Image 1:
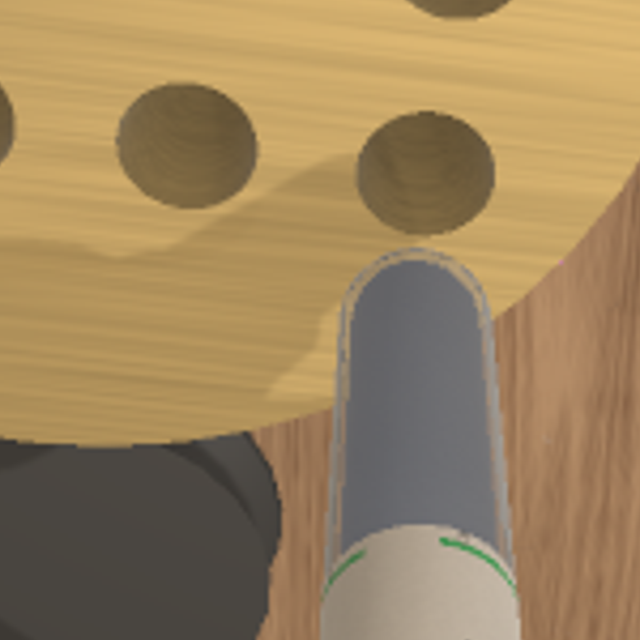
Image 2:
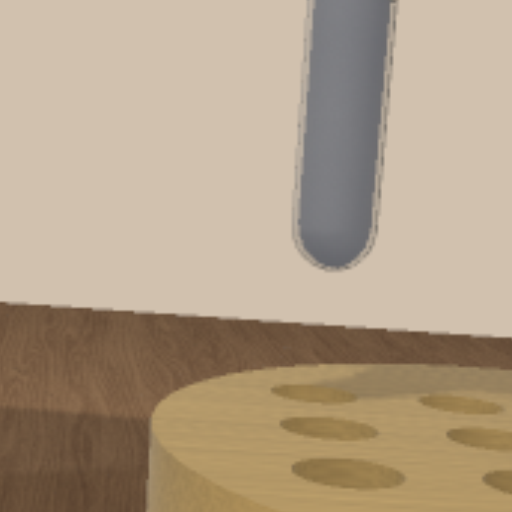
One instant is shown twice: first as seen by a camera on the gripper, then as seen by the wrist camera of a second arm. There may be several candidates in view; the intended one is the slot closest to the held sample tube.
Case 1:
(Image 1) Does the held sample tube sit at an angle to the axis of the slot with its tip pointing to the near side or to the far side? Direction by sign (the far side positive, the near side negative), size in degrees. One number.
-1

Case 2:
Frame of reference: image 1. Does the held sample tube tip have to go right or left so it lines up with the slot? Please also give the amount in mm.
Right, 1.6 mm

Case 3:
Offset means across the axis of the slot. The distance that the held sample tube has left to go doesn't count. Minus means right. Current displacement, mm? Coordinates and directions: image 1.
1.6 mm

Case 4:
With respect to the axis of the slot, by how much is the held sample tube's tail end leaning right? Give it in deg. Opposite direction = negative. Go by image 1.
0

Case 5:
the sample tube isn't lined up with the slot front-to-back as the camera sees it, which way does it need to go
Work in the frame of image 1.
forward, toward the camera

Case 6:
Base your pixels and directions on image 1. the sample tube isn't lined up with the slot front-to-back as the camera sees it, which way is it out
back, away from the camera
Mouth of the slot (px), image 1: (425, 175)
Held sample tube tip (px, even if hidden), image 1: (414, 284)
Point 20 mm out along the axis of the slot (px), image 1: (427, 245)
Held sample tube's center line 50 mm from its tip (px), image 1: (418, 553)
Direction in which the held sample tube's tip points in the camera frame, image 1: [-0.01, -0.48, 0.88]
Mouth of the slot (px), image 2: (314, 393)
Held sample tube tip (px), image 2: (331, 270)
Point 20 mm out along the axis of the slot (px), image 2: (322, 305)
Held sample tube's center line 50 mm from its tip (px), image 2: (350, 29)
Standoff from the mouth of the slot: 27.8 mm
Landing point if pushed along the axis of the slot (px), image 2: (320, 392)
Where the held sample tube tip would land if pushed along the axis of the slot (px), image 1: (414, 183)

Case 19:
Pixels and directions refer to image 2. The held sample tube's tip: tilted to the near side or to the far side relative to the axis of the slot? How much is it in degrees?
Near side, 1 degree
